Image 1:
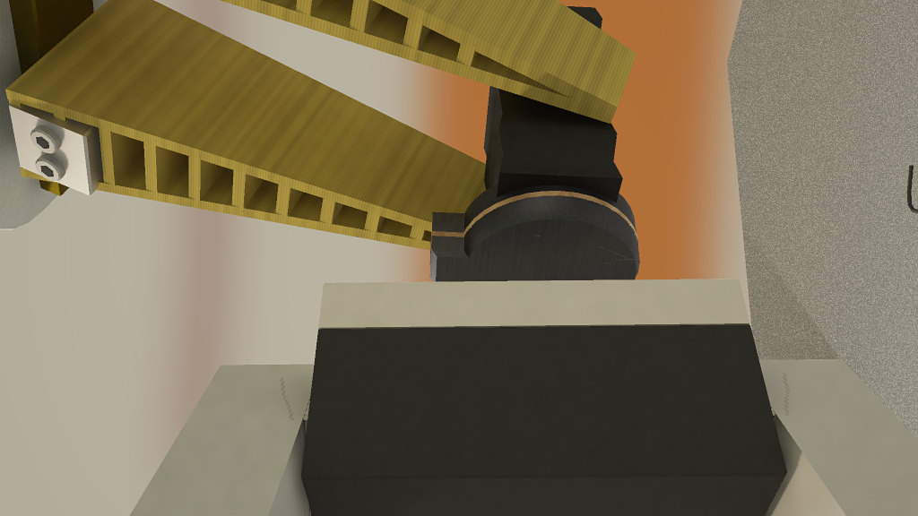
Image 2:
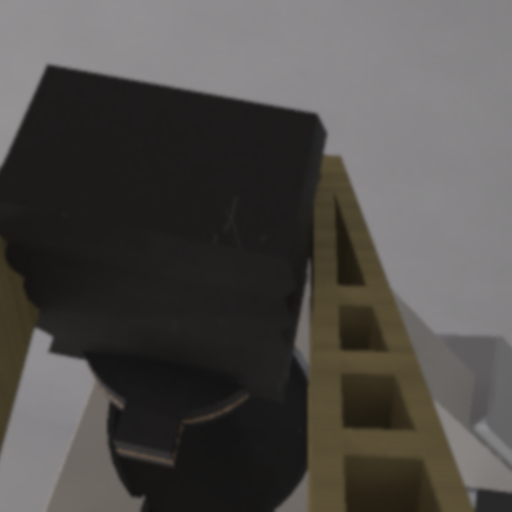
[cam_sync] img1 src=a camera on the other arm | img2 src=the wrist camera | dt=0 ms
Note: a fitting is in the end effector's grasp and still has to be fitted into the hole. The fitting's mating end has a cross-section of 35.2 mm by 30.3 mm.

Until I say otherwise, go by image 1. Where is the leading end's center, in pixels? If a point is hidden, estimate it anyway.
[549, 275]
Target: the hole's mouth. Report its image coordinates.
[524, 373]
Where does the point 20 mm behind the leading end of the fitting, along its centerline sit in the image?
[544, 188]
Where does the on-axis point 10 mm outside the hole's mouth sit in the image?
[521, 319]
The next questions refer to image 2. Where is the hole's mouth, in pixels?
[214, 413]
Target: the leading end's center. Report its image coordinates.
[184, 328]
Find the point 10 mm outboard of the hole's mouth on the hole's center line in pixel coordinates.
[210, 396]
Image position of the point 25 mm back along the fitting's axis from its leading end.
[174, 260]
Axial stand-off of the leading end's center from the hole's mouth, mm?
22.9 mm
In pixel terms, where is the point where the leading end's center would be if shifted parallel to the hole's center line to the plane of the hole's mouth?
[196, 374]
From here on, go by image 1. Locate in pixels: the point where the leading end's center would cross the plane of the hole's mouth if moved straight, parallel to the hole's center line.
[559, 391]
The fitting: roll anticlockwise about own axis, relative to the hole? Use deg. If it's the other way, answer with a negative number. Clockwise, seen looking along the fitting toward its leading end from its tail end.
4
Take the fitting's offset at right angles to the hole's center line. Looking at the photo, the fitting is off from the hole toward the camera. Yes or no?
No
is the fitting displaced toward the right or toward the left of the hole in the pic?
toward the right
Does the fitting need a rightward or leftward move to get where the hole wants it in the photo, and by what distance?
Leftward, 5.0 mm
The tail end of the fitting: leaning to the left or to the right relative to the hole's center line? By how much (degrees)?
Right, 1°
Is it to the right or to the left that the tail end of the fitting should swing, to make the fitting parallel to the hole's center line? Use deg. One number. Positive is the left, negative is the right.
1
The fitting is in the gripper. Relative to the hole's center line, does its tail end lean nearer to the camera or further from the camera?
Nearer
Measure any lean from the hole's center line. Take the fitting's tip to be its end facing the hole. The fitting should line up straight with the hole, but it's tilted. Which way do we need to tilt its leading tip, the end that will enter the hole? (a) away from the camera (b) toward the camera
b
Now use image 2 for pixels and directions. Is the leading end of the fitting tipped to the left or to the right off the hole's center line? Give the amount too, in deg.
Left, 2°
